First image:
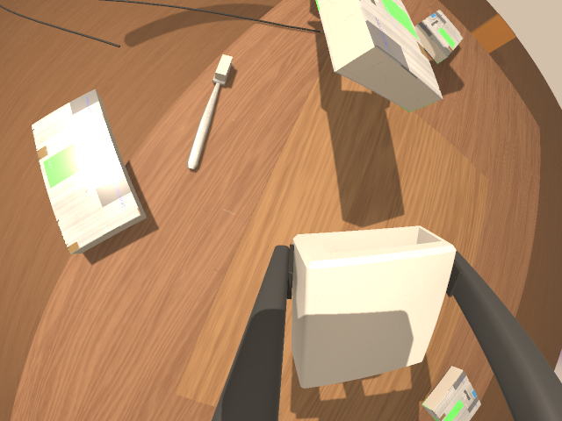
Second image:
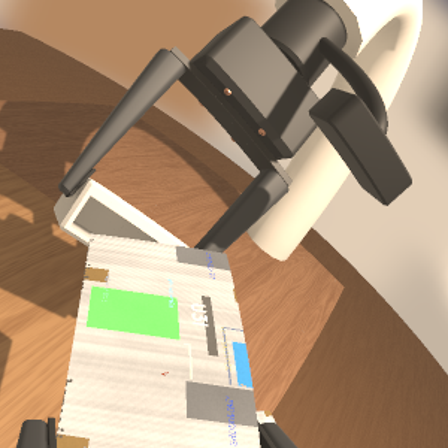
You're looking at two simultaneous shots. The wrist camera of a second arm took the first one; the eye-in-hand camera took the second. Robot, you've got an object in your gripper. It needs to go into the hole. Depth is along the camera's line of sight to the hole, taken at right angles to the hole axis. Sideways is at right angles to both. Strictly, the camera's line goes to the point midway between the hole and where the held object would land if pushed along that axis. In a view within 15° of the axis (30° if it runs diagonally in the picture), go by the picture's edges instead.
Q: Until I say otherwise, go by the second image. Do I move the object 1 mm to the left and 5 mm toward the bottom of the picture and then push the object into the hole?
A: No. Swing the object's rear end 10° to the right and 22° toward the top of the picture, pivoting on its tip. Twist it 30° clockwise, as seen from its rear end. Then make that move, and push it straight in.
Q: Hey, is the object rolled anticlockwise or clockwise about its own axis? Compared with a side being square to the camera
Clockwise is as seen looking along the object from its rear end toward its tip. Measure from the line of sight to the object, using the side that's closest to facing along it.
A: clockwise
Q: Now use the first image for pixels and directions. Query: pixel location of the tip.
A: (397, 86)
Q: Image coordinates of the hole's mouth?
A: (380, 238)
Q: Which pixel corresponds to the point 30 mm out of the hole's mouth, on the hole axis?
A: (386, 178)
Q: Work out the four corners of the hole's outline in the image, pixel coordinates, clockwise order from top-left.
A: (315, 235), (419, 227), (441, 241), (327, 253)
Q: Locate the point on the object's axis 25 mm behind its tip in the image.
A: (383, 43)
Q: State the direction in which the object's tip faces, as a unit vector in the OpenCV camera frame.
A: [0.10, 0.99, -0.13]
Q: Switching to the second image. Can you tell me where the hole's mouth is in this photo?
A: (123, 239)
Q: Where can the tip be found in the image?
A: (155, 261)
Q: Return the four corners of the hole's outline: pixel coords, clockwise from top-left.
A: (90, 195), (173, 252), (153, 280), (70, 226)
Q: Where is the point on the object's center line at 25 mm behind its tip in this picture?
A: (157, 297)
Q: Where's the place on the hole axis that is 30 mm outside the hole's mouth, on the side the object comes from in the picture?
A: (133, 250)
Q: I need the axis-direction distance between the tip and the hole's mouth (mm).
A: 72
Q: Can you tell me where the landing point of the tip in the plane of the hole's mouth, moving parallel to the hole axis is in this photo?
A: (125, 230)
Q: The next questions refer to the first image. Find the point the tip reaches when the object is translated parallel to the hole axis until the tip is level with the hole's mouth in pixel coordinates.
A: (388, 241)
